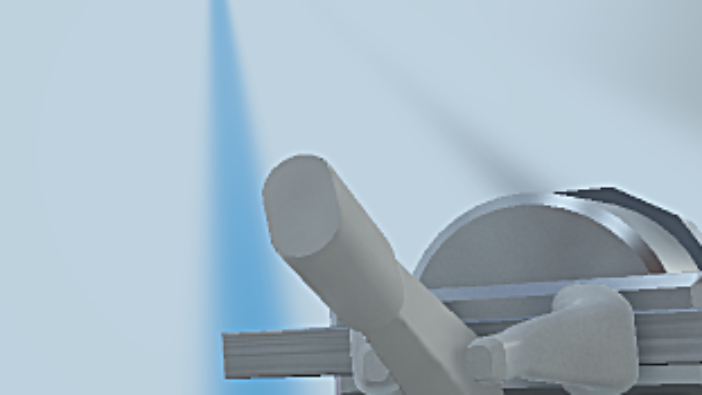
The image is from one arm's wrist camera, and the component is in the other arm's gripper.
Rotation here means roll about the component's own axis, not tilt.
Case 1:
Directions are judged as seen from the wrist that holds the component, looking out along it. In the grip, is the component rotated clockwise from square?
yes
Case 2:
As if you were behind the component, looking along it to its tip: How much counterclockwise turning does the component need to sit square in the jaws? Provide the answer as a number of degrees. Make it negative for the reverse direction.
19
